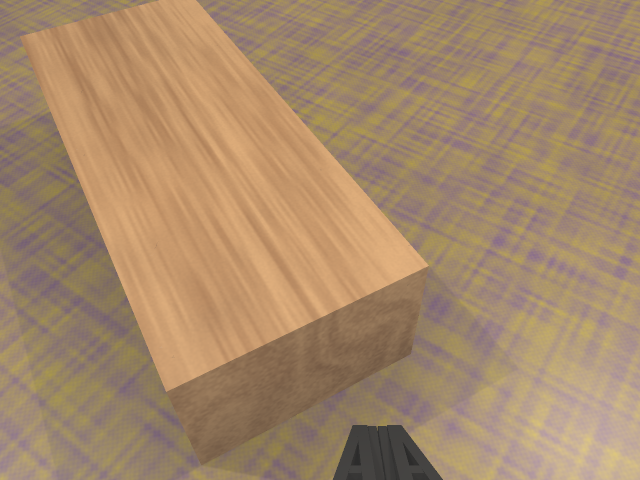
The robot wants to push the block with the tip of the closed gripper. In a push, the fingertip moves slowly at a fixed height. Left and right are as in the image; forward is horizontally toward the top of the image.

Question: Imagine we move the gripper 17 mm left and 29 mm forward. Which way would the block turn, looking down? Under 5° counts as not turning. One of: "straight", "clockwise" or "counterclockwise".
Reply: straight
